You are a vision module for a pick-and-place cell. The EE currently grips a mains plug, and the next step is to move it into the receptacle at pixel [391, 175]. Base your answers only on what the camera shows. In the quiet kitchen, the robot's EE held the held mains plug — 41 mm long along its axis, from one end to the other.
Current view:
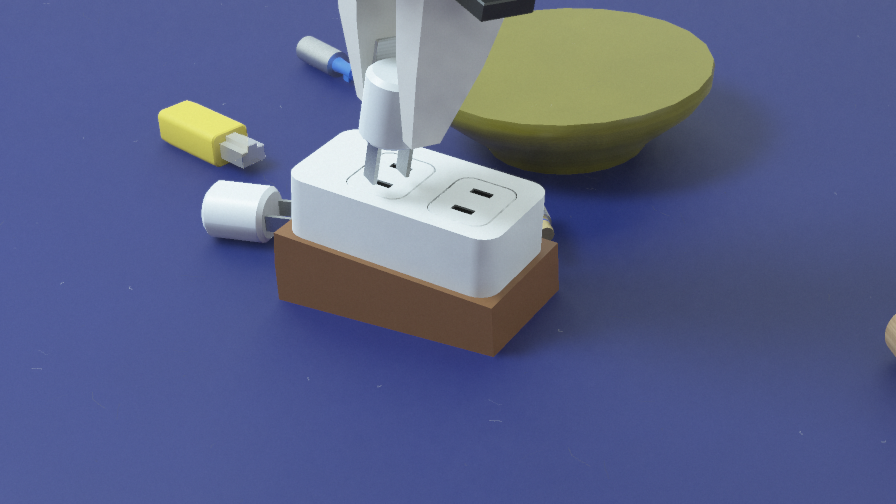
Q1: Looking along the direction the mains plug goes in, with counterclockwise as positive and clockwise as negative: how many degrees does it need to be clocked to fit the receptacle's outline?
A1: 27°
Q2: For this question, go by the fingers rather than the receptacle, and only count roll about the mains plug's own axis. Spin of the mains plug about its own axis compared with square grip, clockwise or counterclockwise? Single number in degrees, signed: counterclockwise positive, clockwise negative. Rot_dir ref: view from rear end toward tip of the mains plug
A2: 0
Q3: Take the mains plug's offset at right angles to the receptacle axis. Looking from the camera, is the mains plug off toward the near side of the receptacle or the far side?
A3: Near side
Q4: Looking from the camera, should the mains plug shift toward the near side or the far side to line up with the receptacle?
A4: Far side
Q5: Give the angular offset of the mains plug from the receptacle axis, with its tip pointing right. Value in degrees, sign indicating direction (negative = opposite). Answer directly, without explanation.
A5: -6
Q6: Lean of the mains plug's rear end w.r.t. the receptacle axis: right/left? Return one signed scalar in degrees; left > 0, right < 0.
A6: -6
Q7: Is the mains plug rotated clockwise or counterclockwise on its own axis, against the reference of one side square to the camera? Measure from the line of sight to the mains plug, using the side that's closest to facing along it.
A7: Counterclockwise
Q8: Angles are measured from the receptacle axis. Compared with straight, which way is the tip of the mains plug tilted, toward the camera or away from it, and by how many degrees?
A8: Away from the camera, 3°
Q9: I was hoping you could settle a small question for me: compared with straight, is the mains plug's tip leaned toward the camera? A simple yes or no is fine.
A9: No
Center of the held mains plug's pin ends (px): (386, 176)
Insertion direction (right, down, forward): [-0.03, 0.84, 0.53]
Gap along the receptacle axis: 5.7 mm
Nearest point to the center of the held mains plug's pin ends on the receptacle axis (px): (391, 160)
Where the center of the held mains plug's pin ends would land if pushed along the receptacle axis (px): (386, 191)
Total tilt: 7 degrees
